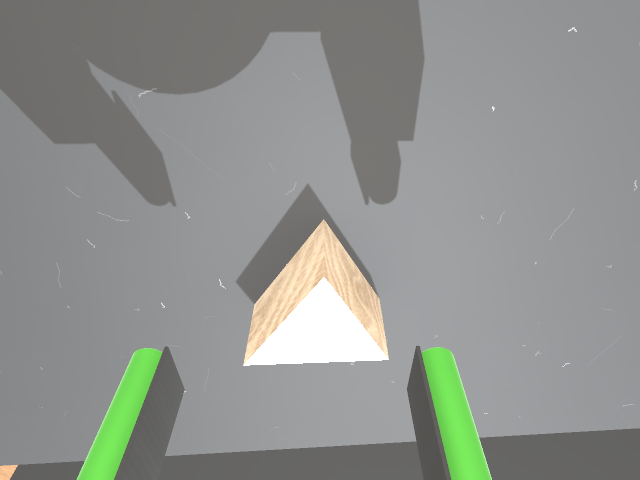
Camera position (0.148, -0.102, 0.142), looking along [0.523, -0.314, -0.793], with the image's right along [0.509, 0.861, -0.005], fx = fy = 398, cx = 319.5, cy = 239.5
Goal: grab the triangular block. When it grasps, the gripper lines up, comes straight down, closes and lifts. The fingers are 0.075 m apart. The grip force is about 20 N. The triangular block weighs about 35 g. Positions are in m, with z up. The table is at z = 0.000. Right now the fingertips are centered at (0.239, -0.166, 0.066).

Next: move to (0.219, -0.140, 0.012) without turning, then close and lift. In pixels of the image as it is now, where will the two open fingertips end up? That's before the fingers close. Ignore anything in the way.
(232, 201) and (429, 199)

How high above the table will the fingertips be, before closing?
0.012 m

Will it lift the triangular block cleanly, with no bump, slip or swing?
No
